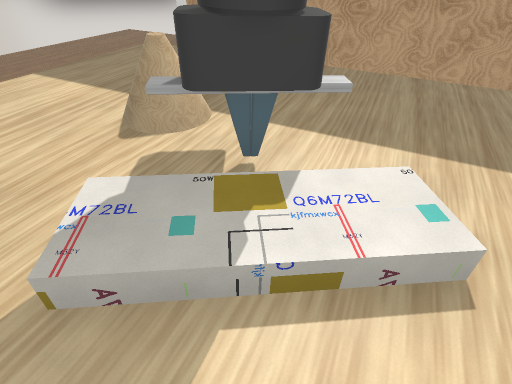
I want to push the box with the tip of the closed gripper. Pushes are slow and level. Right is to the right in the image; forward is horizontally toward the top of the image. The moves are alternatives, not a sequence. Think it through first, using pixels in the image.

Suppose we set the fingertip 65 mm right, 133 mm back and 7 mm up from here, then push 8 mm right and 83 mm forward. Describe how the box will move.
Center of mass: (262, 224)
Path: (418, 319) to (371, 188)
Looking along the push, its line passes 62 mm right of the center of mass.
Pushing on the right turns it counterclockwise.
Answer: It slides, and turns counterclockwise by about 30° (seen from above).

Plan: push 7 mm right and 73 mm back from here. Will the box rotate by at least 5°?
Center of mass: (262, 224)
Path: (250, 154) to (261, 221)
The line of the push goes through the center of mass.
That leaves almost no lever to turn it.
Answer: No

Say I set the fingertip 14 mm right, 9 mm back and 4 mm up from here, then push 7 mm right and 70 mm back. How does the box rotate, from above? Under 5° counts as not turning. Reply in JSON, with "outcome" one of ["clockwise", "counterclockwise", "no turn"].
Center of mass: (262, 224)
Path: (270, 155) to (288, 222)
Looking along the push, its line passes 14 mm left of the center of mass.
Pushing on the left turns it clockwise.
Answer: {"outcome": "clockwise"}
